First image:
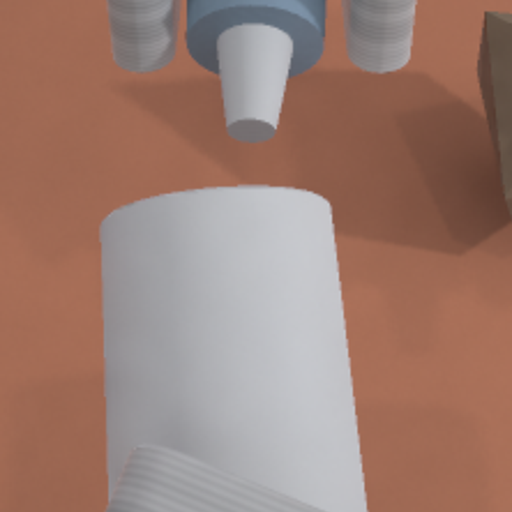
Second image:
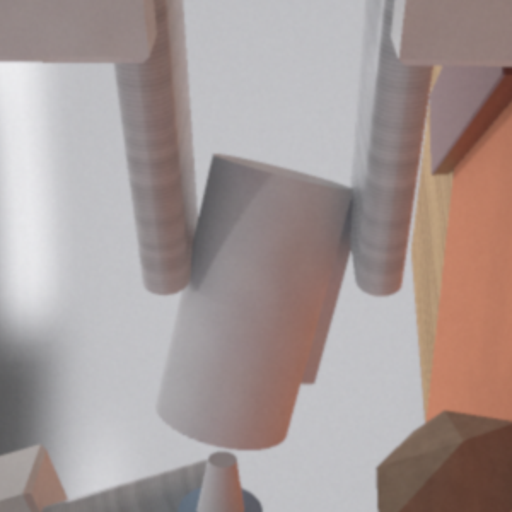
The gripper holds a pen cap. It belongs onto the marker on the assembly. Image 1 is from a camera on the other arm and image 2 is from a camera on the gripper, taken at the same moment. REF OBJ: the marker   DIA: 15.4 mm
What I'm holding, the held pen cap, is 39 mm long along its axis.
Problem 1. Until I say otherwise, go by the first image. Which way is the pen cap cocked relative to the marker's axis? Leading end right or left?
left
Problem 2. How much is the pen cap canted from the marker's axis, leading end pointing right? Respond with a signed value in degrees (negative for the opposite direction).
-8
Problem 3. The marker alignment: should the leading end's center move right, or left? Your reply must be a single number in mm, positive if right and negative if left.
+2.8
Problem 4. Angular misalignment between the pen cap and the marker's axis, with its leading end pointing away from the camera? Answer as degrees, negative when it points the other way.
-11
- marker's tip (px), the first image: [251, 131]
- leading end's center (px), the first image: [216, 215]
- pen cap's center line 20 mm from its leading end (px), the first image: [234, 456]
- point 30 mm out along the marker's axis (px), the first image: [236, 468]
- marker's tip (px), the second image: [222, 459]
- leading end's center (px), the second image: [221, 419]
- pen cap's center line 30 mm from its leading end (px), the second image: [268, 229]
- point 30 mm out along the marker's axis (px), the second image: [229, 284]
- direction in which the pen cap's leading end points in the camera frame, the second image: [-0.24, 0.95, 0.20]
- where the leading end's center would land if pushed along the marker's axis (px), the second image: [219, 469]
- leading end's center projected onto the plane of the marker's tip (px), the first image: [221, 127]
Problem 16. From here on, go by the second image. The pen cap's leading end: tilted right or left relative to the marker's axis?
left
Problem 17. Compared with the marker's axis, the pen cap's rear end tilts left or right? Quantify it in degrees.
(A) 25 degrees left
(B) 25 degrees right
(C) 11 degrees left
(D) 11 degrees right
D
